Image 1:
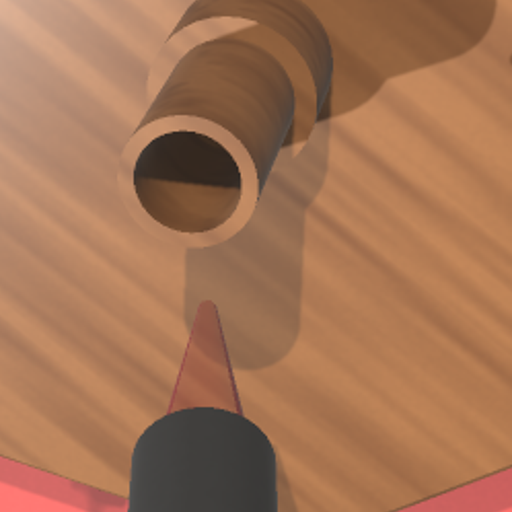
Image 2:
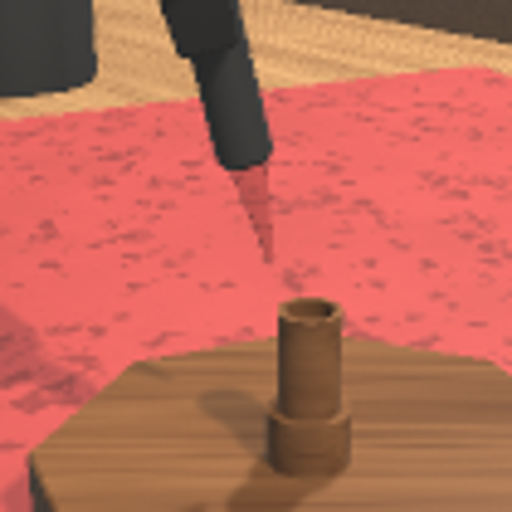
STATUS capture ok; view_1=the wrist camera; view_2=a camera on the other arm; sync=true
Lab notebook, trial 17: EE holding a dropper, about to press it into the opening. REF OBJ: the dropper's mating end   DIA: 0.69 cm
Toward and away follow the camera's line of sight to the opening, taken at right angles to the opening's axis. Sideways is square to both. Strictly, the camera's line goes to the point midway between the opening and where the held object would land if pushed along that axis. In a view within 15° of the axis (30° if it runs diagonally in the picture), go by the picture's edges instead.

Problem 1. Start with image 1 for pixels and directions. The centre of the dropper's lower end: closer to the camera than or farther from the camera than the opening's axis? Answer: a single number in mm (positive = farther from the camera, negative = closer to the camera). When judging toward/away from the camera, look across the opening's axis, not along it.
5
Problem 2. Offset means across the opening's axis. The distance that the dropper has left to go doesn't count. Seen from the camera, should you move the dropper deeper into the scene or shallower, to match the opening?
Shallower
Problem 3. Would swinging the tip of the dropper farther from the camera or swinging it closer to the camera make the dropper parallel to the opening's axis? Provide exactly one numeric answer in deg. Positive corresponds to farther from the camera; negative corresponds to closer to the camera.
3
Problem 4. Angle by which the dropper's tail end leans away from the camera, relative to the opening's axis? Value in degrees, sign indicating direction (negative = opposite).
3
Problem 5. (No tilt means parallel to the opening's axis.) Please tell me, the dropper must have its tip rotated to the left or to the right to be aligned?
To the right.
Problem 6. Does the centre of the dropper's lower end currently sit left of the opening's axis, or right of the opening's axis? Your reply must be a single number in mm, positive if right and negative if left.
6
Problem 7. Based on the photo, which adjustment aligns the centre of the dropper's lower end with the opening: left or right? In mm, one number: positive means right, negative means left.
-6
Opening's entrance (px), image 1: (187, 182)
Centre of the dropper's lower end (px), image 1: (207, 307)
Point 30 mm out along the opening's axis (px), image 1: (96, 354)
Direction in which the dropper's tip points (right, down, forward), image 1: [0.01, -0.51, 0.86]
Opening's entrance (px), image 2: (309, 309)
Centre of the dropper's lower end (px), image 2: (270, 259)
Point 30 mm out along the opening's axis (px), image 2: (311, 145)
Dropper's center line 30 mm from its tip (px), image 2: (230, 97)
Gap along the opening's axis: 8 mm
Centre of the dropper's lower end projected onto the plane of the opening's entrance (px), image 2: (271, 302)
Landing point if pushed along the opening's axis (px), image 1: (226, 263)
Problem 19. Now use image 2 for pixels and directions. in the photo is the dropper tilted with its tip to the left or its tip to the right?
right
